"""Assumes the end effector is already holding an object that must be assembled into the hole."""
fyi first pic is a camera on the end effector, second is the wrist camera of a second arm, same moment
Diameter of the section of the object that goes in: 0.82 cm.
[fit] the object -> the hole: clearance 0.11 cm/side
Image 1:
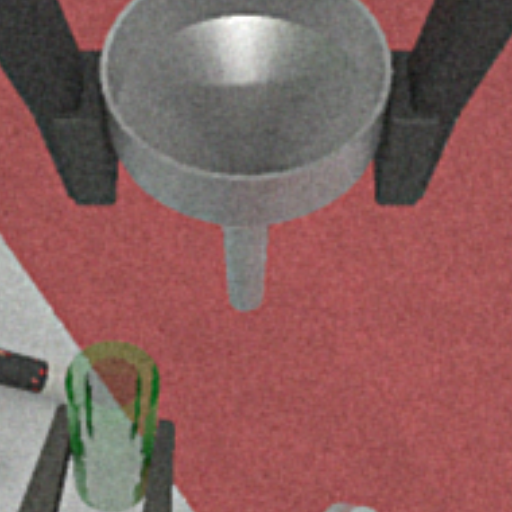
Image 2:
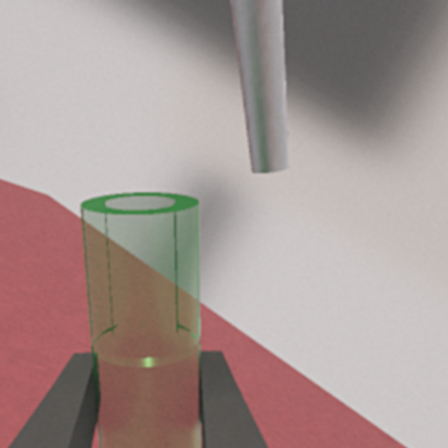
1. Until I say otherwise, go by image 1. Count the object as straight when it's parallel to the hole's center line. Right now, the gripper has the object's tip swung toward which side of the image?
Right

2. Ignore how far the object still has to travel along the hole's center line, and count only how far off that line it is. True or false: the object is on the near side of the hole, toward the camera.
False

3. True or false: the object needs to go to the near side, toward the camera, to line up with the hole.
True

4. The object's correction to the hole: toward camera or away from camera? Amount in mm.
Toward camera, 21 mm.

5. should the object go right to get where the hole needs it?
no

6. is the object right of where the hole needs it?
yes
